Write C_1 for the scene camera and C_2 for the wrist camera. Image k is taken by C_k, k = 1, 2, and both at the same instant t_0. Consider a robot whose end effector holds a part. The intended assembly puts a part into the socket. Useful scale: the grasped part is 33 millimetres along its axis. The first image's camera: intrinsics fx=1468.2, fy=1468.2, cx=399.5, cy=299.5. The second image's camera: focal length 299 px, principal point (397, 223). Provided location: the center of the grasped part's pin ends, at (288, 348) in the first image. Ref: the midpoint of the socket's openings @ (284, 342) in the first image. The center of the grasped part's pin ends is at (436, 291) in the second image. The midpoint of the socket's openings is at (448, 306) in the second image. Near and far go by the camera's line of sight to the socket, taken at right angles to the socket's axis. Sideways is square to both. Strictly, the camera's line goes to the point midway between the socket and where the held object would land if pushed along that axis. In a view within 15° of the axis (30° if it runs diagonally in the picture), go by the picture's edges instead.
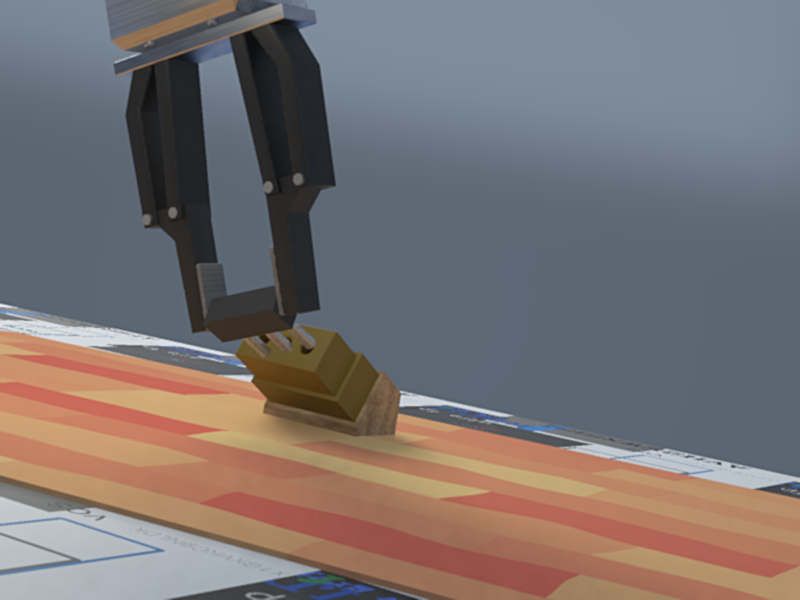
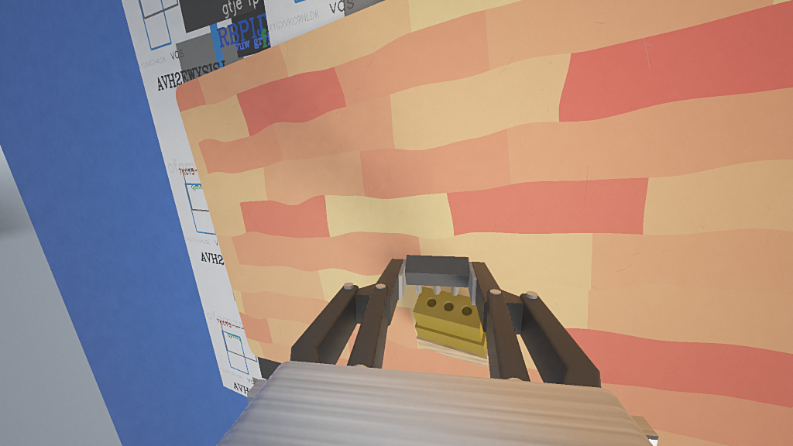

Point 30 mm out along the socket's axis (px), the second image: (442, 282)
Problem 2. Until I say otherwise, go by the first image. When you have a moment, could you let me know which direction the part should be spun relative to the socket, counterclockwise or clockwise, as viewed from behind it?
Clockwise
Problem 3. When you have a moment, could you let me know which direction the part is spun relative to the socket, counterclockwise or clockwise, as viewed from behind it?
Counterclockwise
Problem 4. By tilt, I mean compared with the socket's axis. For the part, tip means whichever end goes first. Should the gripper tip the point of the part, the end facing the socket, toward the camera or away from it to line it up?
Away from it
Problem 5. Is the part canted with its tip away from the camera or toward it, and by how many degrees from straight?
Tip toward the camera, 8°
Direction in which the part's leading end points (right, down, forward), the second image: [0.09, 0.65, 0.75]
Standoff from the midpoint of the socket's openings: 6.3 mm
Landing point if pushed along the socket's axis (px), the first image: (295, 356)
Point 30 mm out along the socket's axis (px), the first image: (250, 303)
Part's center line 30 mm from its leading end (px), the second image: (436, 267)
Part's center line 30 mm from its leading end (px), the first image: (245, 307)
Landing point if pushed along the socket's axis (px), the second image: (437, 296)
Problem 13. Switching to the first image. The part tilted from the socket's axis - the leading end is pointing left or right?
Right
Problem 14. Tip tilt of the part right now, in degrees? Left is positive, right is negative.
-5°
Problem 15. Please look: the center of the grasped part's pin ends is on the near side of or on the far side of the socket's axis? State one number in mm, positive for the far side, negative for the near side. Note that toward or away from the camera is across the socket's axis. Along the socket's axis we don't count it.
-10.5
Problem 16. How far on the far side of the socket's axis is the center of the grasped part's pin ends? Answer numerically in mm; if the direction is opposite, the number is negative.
-10.5
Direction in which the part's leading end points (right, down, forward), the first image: [0.54, 0.57, 0.62]
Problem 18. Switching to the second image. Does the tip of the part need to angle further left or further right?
Further right
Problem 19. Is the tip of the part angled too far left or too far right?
Too far left
